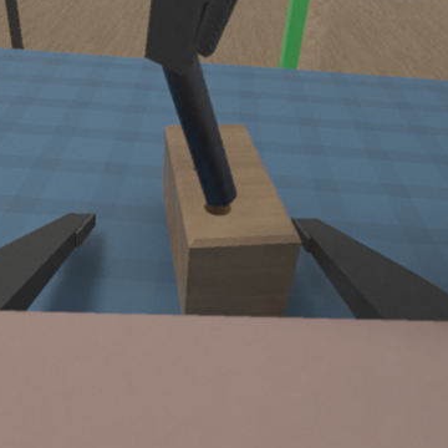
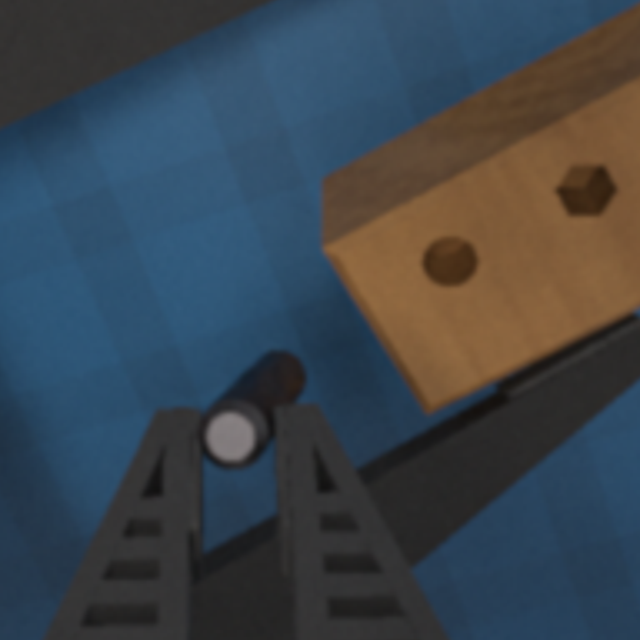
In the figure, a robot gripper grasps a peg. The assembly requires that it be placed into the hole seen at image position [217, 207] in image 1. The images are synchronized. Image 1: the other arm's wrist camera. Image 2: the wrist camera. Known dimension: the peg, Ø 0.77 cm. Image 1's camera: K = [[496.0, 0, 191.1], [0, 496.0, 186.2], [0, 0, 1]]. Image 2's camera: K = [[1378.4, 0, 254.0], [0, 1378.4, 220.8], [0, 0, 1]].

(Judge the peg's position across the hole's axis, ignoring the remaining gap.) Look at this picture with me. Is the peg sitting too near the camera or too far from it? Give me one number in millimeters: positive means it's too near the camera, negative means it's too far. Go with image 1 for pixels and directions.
+26.2 mm
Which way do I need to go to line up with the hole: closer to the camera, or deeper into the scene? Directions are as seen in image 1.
Deeper into the scene.
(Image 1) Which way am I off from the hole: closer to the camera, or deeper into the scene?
Closer to the camera.
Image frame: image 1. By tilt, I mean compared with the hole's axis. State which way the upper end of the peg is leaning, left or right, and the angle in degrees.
Left, 19 degrees
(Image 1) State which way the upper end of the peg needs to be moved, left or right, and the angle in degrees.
Right, 19 degrees
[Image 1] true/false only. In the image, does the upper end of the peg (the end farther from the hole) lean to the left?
true
